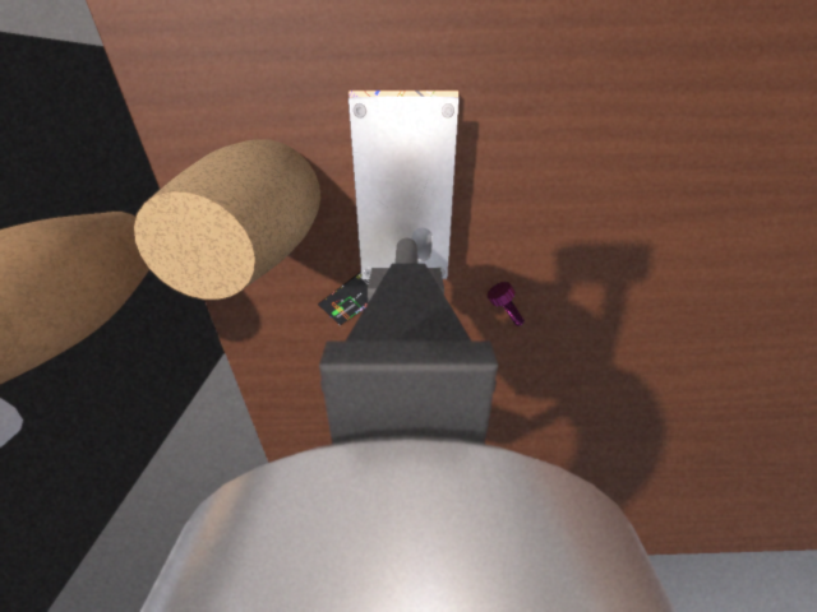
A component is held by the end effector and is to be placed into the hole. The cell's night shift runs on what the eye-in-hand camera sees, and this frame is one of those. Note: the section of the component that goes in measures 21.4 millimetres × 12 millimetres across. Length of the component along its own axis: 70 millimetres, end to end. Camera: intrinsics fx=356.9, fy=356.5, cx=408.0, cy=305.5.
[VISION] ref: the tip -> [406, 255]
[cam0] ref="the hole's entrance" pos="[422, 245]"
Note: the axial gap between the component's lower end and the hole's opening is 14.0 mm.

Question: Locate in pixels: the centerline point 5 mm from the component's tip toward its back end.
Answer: [406, 259]
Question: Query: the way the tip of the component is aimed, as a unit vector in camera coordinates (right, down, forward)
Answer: [0.00, -0.51, 0.86]
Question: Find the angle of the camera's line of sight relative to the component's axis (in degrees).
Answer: 23°
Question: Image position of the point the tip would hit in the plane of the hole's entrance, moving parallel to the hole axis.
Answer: [406, 246]
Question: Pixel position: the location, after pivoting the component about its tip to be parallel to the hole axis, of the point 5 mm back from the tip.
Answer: [406, 259]
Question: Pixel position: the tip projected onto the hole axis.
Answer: [423, 254]
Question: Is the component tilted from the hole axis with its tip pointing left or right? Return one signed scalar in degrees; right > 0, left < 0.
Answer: 0
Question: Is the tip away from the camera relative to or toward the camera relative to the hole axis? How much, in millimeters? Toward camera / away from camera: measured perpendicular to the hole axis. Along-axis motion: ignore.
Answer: away, 0.2 mm
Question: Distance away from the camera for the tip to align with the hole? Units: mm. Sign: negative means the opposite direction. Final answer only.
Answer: -0.2
